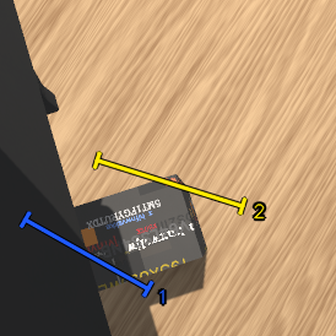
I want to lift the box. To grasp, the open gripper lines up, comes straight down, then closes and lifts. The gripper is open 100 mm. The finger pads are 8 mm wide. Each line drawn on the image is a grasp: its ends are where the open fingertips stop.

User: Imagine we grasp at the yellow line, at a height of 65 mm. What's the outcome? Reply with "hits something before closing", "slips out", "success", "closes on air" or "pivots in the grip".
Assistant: slips out
